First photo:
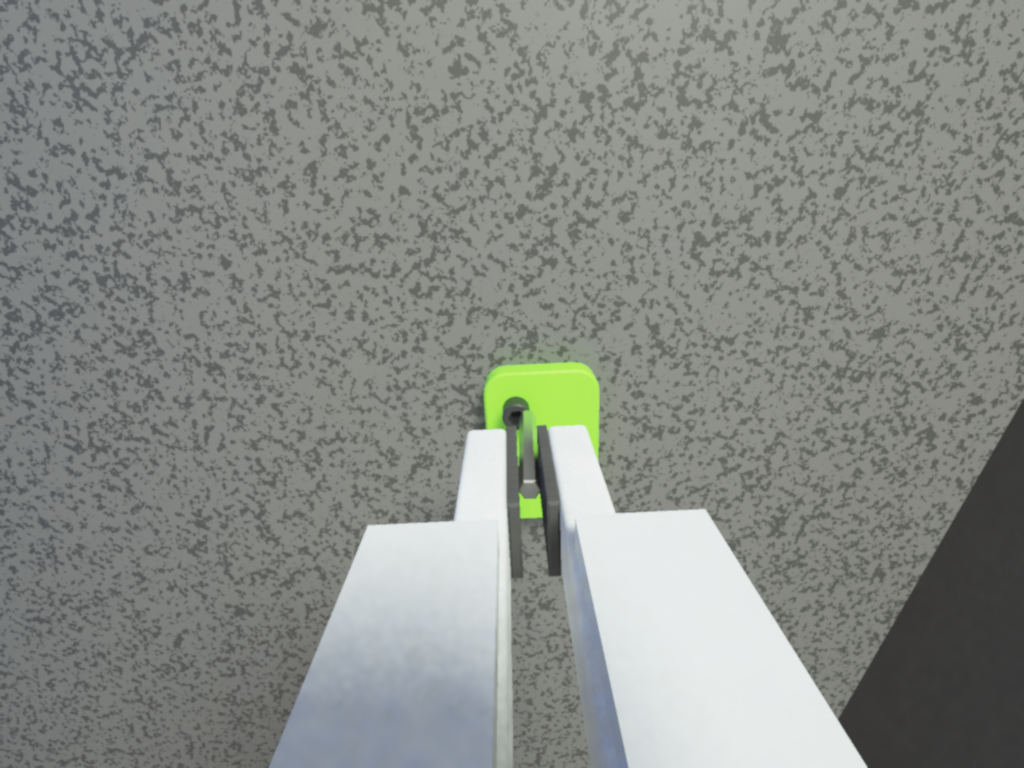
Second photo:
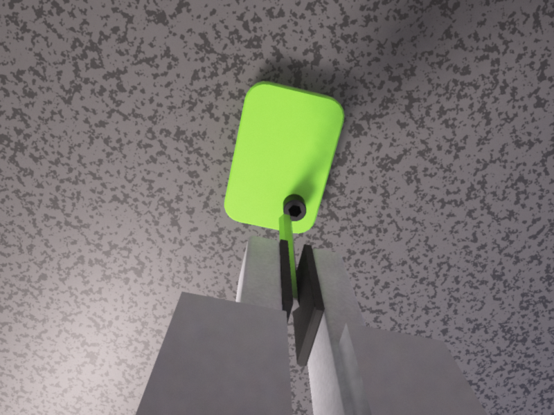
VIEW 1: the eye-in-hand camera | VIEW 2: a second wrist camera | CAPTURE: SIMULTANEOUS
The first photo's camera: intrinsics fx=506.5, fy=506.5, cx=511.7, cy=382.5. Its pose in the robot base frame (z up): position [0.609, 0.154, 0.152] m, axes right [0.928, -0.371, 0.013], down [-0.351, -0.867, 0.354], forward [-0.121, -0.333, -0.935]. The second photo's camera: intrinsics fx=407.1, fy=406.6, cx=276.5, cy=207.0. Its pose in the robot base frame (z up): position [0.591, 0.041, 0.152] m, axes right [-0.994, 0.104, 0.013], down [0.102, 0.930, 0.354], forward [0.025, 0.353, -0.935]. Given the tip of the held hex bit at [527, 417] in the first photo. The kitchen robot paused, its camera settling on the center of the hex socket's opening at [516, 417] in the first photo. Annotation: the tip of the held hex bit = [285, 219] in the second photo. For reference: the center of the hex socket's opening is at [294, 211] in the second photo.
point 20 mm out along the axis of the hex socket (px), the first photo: [518, 450]
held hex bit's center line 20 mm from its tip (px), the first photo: [528, 443]
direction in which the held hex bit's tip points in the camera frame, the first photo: [0.02, -0.26, 0.97]
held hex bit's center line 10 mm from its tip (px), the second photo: [286, 233]
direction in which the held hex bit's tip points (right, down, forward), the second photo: [-0.02, -0.45, 0.89]
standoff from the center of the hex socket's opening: 0.44 cm
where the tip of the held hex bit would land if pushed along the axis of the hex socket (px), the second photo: [284, 214]
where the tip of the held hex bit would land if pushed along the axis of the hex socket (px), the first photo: [527, 410]

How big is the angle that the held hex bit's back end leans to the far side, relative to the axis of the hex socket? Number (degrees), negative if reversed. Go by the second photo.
6

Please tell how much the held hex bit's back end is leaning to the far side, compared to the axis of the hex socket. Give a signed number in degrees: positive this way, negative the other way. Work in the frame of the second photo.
6

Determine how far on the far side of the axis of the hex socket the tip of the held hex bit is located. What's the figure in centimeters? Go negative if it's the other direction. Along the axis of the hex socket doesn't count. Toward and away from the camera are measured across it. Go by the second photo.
0.09

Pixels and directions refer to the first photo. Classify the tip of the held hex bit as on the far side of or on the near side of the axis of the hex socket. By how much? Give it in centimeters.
0.20 cm to the near side

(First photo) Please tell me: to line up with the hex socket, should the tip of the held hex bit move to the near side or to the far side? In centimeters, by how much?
0.20 cm to the far side
